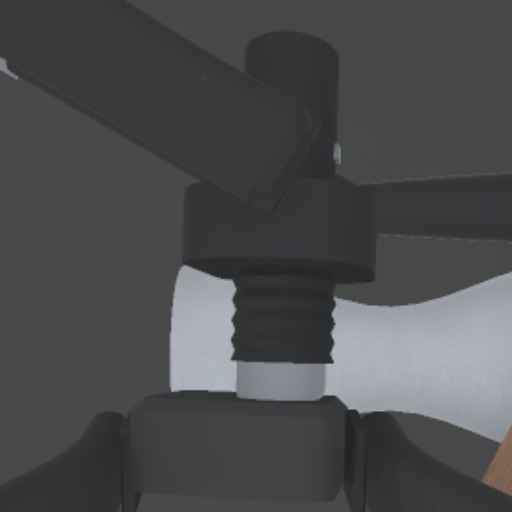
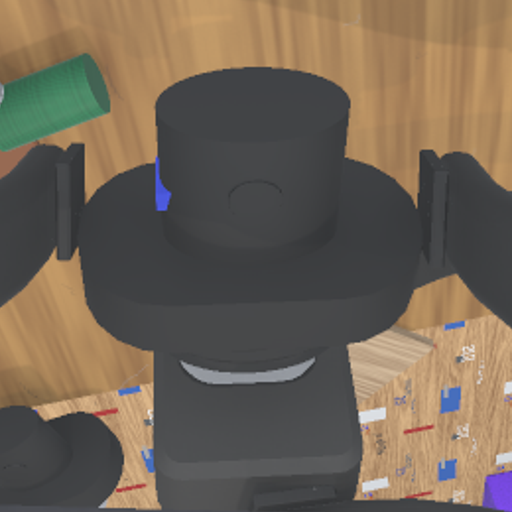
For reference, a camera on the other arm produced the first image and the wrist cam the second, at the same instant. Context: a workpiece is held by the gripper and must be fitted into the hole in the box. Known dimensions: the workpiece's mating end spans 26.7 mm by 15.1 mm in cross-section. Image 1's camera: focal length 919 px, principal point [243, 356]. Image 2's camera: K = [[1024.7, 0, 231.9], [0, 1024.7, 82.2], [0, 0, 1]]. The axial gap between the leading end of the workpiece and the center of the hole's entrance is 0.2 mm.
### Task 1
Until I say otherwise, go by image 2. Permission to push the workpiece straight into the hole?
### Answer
Yes. It's lined up and straight, so guide it straight in.
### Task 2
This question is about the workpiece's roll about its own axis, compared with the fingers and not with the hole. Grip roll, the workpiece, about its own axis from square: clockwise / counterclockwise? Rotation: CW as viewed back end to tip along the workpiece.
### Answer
counterclockwise
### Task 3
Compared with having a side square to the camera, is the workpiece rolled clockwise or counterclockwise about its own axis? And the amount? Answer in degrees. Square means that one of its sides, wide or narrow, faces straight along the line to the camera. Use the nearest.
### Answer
5 degrees counterclockwise
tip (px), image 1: [281, 396]
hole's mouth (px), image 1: [281, 397]
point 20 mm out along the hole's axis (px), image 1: [285, 290]
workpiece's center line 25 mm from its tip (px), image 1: [285, 262]
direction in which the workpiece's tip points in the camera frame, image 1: [-0.03, 1.00, 0.01]
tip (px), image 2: [247, 349]
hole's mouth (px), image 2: [247, 350]
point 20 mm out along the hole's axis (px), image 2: [248, 283]
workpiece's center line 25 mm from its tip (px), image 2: [249, 265]
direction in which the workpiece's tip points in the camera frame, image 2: [0.00, 0.76, 0.65]
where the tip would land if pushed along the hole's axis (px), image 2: [247, 350]
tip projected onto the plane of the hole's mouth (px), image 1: [281, 397]
